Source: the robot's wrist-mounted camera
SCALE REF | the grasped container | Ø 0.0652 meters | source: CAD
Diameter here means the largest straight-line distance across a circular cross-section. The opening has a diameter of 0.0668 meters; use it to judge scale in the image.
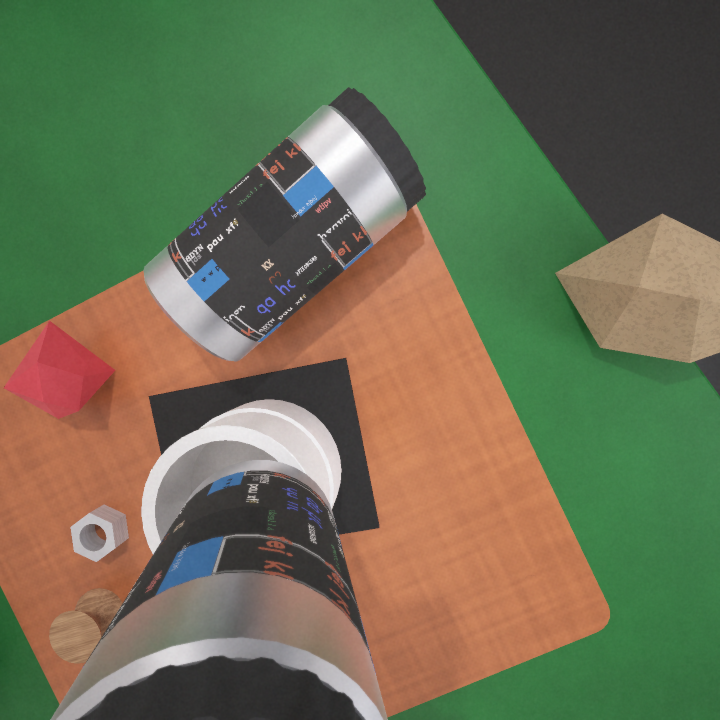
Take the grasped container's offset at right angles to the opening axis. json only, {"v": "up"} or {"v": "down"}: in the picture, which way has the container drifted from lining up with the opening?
{"v": "down"}

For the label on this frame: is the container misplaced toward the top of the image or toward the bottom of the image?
Bottom

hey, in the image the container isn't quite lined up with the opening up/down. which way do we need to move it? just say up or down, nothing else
up

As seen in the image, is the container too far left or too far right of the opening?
Too far right

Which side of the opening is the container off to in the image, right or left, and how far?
Right, 16 mm

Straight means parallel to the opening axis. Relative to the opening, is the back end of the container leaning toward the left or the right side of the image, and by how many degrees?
Toward the right side, 14 degrees

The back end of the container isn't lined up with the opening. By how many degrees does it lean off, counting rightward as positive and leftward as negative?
+14°
